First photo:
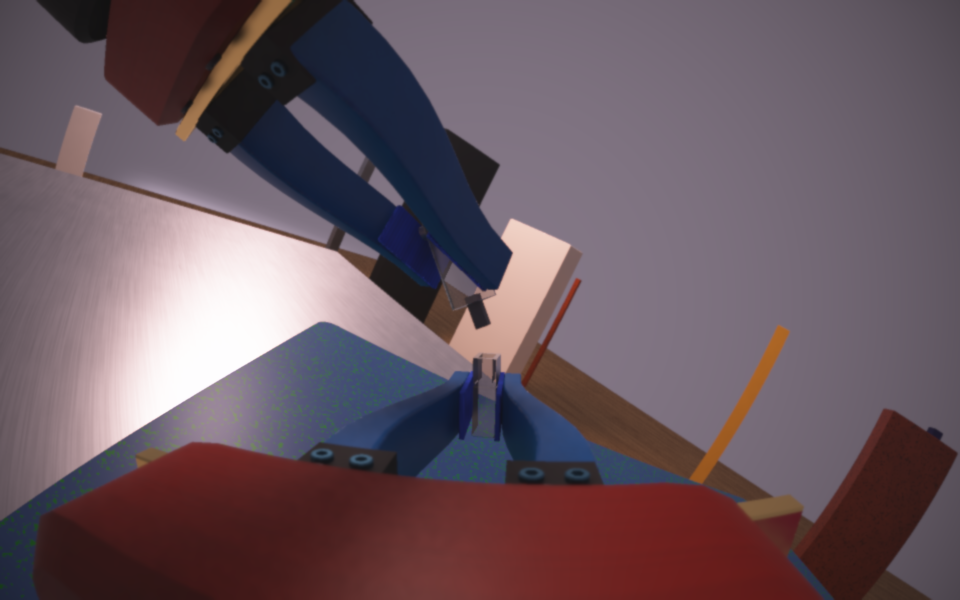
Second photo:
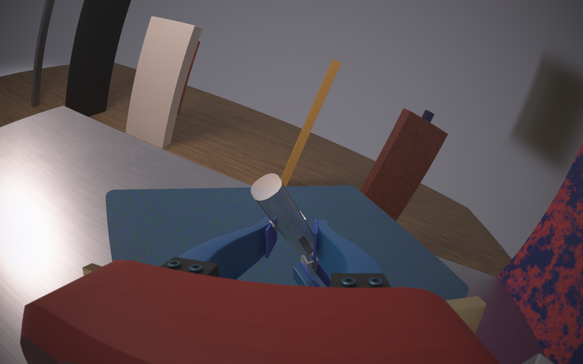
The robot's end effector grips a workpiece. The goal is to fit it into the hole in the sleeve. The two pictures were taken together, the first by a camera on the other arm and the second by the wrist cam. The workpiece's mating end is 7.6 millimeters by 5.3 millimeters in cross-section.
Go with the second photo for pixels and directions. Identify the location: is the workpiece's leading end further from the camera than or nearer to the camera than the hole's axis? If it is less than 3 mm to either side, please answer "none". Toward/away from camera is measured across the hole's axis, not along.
none
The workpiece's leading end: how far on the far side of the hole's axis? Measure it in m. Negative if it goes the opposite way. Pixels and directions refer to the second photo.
-0.0022
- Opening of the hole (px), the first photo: (487, 355)
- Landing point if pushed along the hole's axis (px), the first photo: (483, 356)
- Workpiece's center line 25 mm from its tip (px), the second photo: (297, 232)
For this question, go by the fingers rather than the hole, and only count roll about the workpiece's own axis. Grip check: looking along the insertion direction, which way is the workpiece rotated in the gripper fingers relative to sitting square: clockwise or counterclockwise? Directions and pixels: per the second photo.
Counterclockwise
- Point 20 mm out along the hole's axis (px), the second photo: (310, 241)
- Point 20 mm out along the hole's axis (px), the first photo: (488, 307)
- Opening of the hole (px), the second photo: (309, 256)
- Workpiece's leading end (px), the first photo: (483, 326)
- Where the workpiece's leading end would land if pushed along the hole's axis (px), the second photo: (308, 258)
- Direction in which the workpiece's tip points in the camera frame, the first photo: [0.34, 0.94, -0.04]
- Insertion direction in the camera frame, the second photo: [0.02, 0.80, 0.60]
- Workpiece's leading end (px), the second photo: (309, 249)
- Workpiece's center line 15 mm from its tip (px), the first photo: (470, 292)
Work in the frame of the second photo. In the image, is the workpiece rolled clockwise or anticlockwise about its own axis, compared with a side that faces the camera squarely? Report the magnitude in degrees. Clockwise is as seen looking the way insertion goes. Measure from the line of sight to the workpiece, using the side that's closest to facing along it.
Can't tell exactly from this view: somewhere between 13° clockwise and 18° anticlockwise. A closer look or another angle would help.
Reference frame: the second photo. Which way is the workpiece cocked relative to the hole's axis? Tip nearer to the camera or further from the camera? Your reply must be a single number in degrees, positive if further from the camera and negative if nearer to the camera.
9
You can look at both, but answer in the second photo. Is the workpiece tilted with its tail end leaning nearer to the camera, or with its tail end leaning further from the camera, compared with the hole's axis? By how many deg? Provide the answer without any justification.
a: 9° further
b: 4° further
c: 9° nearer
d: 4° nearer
c
